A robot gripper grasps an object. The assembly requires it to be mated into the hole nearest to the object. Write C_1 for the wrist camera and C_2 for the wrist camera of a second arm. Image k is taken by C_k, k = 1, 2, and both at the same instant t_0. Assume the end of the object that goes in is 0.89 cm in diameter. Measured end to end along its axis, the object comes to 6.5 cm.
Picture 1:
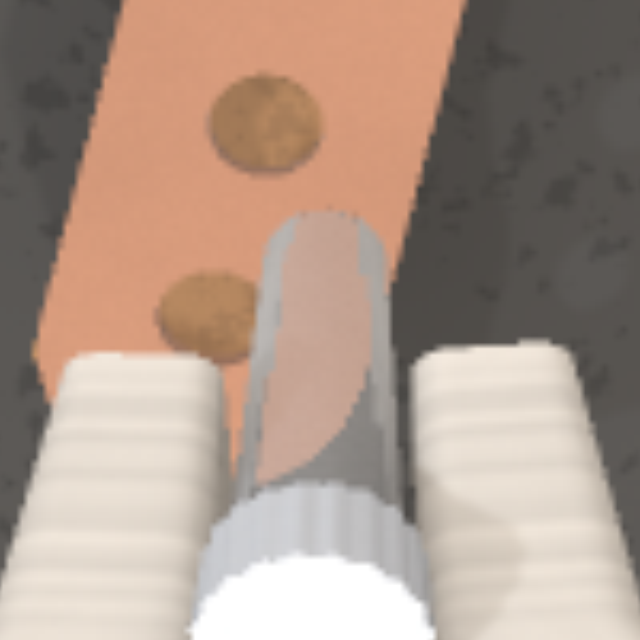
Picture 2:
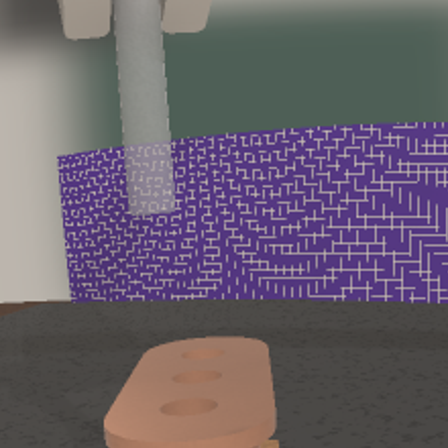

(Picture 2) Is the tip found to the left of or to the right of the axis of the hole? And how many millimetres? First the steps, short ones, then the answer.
Tip at (152, 213), hole at (196, 376)
Gap along the axis ≈ 32.8 mm
Pushed straight in, it lands at (167, 376)
Its miss has a component of 29.8 px left
Scale that way ≈ 4.99 px/mm
Offset = 29.8 / 4.99 = 6.0 mm
=> 6.0 mm left
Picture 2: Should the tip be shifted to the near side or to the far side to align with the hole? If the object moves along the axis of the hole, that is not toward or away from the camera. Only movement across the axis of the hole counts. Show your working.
Picture 2: tip at (152, 213), hole at (196, 376)
Picture 1: tip at (324, 258), hole at (265, 126)
Let g be the gap along the axis, d the offset away from picture 2's camera, and s the offset to the right in picture 2
s ≈ -6.0 mm
In picture 2 it looks 32.2 mm out along the axis: 0.97 g + 0.25 d + 0.01 s = 32.2
In picture 1 it looks 9.9 mm out along the axis: 0.25 g + 0.97 d + 0.05 s = 9.9
Solving: g = 32.7 mm, d = 2.1 mm
=> near side
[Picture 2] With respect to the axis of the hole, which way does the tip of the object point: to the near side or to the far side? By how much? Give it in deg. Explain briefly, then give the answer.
If it were straight, the object would be seen about 89° from end-on
It's seen about 89° from end-on
Its rear end leans 89 - 89 = 0°
=> 0 degrees
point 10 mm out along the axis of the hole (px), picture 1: (260, 153)
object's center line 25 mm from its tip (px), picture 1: (321, 370)
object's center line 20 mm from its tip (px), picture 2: (144, 112)
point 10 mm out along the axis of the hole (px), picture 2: (192, 327)
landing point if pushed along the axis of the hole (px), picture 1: (331, 152)
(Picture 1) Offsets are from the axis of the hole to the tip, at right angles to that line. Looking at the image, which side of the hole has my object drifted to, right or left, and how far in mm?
Right, 5.7 mm
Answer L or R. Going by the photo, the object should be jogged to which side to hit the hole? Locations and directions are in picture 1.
L
